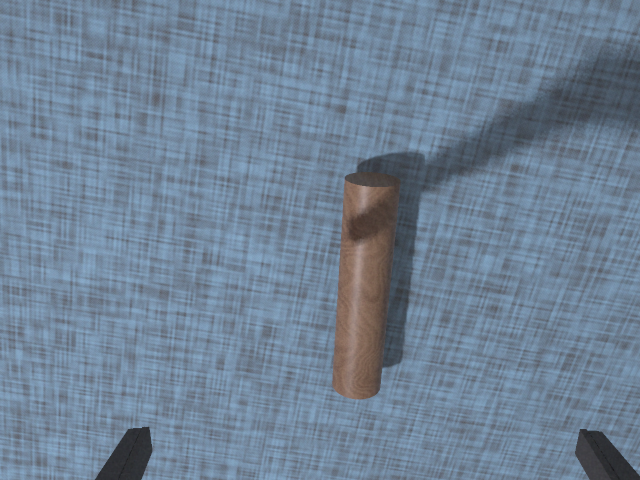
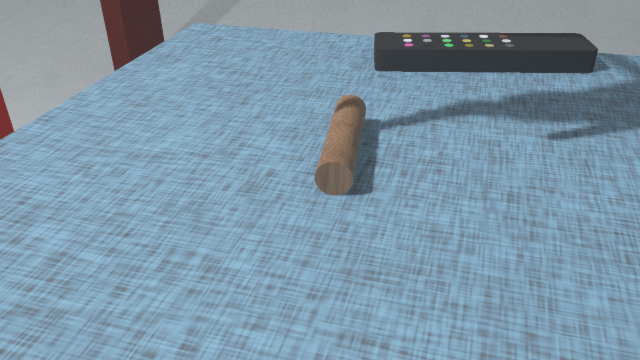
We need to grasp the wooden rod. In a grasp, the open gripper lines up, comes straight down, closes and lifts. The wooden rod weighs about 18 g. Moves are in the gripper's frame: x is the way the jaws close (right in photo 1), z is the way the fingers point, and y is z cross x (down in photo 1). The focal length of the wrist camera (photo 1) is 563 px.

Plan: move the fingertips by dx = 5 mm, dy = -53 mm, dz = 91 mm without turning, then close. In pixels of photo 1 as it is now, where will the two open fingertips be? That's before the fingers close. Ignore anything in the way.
[218, 154] and [510, 154]

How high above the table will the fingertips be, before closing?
2 mm

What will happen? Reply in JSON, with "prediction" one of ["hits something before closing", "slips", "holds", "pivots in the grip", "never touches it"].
{"prediction": "never touches it"}
